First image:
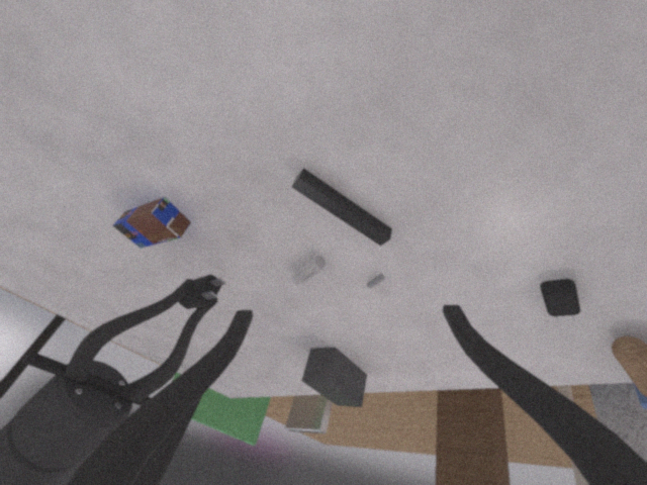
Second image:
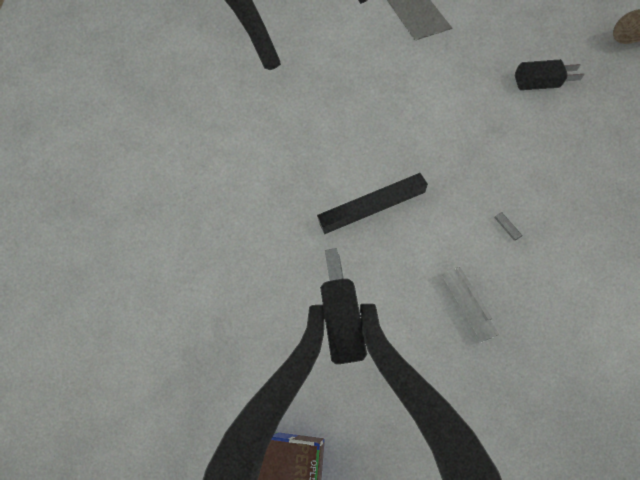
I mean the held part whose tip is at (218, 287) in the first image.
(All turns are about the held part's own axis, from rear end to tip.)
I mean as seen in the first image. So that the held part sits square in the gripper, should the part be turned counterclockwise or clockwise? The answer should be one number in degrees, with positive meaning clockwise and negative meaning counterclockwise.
-5.2
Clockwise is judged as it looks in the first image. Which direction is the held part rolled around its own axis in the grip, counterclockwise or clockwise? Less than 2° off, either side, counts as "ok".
Clockwise
